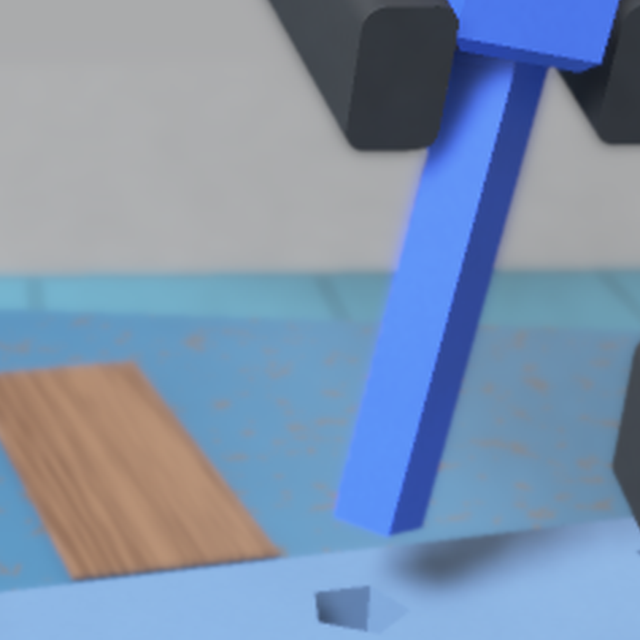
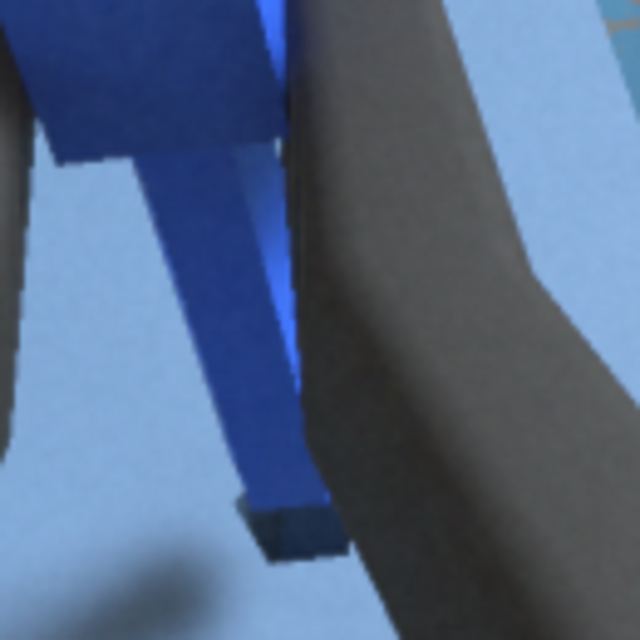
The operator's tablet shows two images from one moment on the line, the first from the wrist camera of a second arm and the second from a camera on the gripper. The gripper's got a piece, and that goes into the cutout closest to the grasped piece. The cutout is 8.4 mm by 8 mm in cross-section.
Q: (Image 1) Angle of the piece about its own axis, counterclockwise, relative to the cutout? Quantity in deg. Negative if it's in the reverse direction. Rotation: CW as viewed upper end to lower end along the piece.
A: -8

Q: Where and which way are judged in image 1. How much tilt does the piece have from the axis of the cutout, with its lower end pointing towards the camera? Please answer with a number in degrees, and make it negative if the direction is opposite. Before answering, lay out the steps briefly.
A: If it were straight, the piece would be seen about 64° from end-on
It's seen about 70° from end-on
Its upper end leans 70 - 64 = 6° away from the camera, so its lower end points towards the camera
Answer: 6

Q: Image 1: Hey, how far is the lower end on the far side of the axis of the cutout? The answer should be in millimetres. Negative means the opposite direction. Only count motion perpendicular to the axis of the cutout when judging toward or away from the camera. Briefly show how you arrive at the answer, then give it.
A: Image 1: lower end at (374, 516), cutout at (358, 608)
Image 2: lower end at (288, 459), cutout at (299, 512)
Let g be the gap along the axis, d the offset away from image 1's camera, and s the offset to the right in image 1
s ≈ 0.7 mm
In image 1 it looks 7.7 mm out along the axis: 0.88 g + 0.48 d = 7.7
In image 2 it looks 3.2 mm out along the axis: 0.52 g - 0.84 d + 0.16 s = 3.2
Solving: g = 8.0 mm, d = 1.3 mm
Answer: 1.3

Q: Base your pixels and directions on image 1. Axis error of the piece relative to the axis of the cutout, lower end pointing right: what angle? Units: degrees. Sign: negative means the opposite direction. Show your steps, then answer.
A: Lower end at (374, 516)
30 mm back along its center line: (468, 163)
If it were straight, that would be at (403, 163)
The difference has a component of 65.7 px right
At about 13.21 px/mm, that's 65.7 / 13.21 = 5.0 mm
Its upper end leans asin(5.0 / 30) = 10° that way, so its lower end points left
Answer: -10
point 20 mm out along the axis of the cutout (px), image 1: (376, 388)
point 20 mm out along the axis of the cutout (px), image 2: (314, 333)
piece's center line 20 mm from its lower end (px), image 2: (236, 282)
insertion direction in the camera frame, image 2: [0.00, 0.66, 0.75]
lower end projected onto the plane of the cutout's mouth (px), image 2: (283, 527)
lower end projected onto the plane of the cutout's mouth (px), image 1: (367, 601)
